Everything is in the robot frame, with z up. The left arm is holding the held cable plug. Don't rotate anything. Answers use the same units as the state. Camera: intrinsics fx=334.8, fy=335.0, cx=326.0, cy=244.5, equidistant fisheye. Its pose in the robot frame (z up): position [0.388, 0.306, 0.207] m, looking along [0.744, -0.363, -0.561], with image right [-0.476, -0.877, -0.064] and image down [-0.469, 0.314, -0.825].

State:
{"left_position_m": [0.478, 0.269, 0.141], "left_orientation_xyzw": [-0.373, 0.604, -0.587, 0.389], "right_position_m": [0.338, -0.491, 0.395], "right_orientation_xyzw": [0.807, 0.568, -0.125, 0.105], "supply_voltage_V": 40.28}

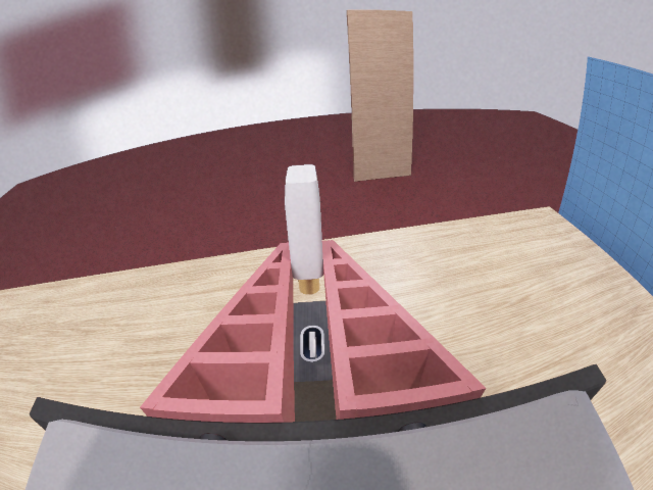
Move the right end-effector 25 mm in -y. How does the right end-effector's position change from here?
[0.000, -0.025, 0.000]
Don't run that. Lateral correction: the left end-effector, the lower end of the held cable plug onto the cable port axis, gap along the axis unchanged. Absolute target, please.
[0.475, 0.272, 0.141]
